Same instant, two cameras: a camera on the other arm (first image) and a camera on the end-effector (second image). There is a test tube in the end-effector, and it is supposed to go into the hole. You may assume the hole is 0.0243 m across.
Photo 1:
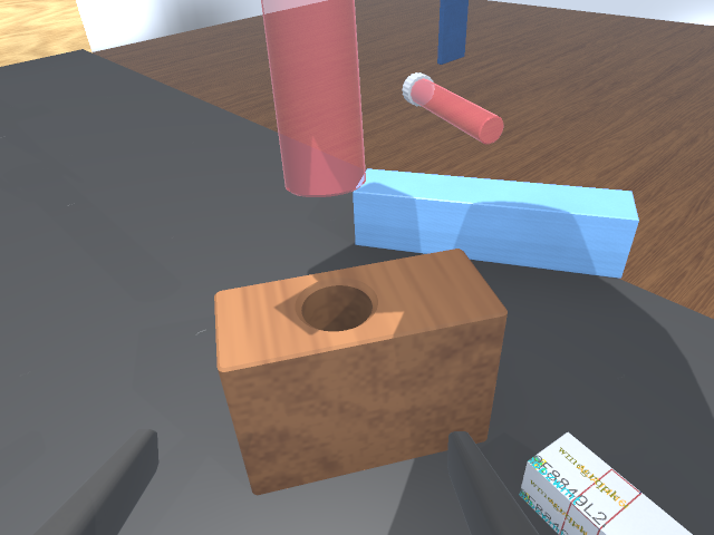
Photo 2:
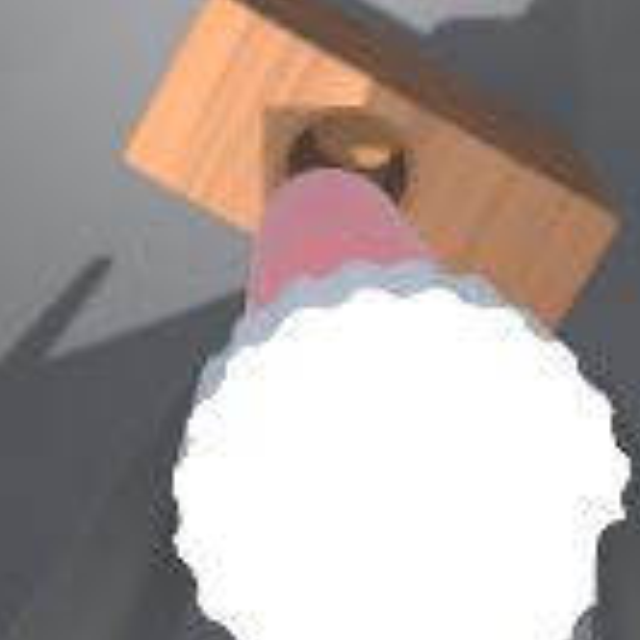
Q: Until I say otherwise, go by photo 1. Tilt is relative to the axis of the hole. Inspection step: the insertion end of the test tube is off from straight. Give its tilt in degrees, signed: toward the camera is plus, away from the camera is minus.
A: 11°
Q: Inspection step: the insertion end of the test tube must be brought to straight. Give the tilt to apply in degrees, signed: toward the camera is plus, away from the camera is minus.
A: -11°
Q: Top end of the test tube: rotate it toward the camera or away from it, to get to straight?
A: Toward
